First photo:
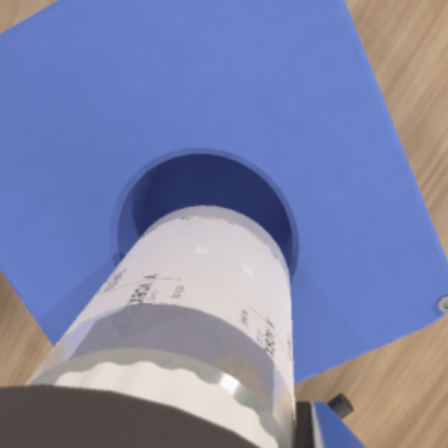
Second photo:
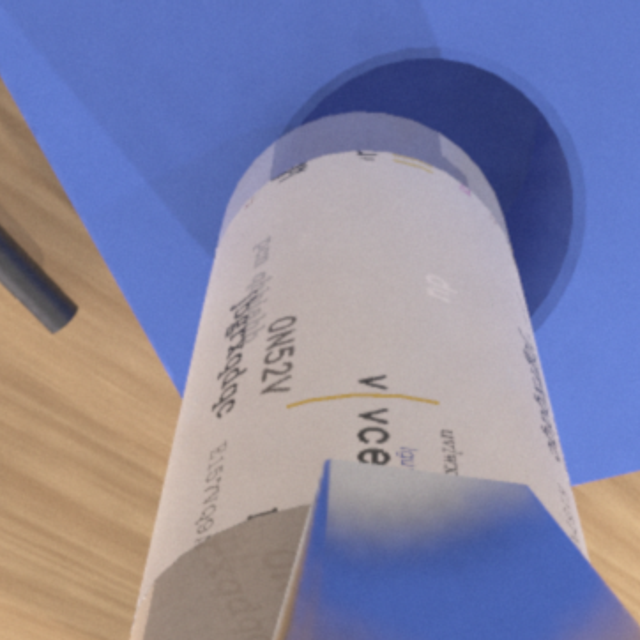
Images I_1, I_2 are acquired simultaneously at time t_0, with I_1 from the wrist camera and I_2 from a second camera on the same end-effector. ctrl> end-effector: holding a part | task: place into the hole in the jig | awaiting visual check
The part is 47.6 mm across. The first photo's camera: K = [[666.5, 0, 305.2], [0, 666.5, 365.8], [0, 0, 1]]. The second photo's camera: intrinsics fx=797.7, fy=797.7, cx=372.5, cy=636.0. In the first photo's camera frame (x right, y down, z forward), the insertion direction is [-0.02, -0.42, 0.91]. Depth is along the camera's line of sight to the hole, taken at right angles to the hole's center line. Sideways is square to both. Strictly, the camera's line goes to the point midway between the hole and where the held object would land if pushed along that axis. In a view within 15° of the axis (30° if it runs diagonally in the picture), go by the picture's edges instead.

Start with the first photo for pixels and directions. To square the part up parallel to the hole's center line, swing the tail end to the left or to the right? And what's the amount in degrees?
1° left
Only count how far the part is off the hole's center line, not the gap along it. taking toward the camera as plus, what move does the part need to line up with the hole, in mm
+8 mm
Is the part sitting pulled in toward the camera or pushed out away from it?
Pushed out away from the camera, 8 mm.
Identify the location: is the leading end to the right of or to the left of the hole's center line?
Right
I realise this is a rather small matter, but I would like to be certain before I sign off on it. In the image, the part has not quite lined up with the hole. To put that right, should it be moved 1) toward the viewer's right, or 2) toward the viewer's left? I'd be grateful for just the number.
2
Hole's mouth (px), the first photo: (204, 245)
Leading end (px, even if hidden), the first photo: (209, 285)
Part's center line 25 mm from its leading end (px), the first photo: (200, 314)
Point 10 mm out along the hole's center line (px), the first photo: (200, 254)
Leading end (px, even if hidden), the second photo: (364, 268)
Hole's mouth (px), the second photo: (420, 243)
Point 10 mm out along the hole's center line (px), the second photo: (423, 271)
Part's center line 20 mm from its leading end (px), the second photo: (364, 334)
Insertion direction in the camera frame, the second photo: [-0.02, -0.78, 0.63]
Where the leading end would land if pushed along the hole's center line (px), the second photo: (363, 245)
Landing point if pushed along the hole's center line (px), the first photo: (212, 277)
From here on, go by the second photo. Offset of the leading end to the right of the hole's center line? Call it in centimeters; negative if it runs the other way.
-1.0
